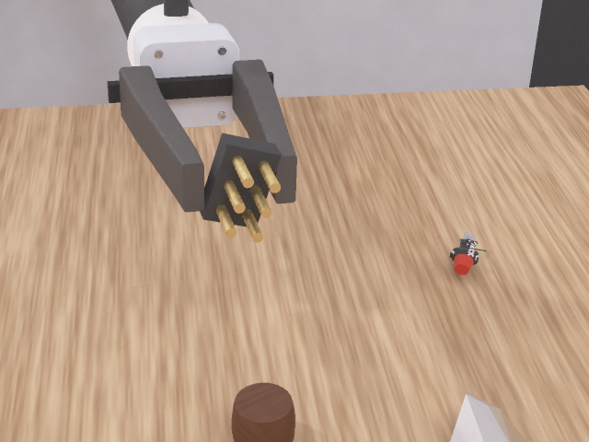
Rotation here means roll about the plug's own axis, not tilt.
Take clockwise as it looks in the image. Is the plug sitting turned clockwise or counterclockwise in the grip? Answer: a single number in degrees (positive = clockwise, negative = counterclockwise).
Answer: +17
